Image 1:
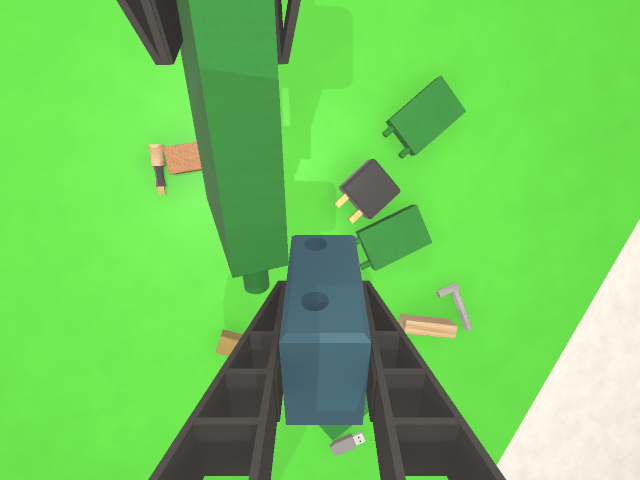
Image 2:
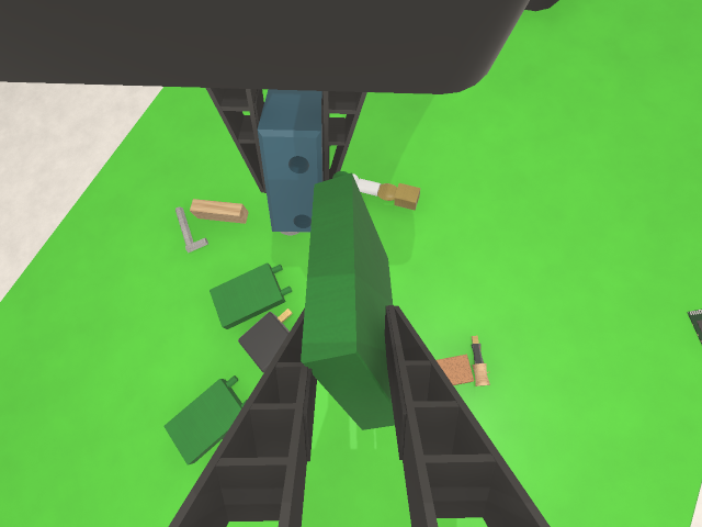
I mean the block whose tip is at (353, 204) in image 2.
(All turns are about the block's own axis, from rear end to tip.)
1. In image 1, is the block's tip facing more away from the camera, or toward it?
Away

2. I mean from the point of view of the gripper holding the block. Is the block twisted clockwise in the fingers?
No

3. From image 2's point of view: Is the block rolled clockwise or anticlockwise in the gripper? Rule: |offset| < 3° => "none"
Anticlockwise
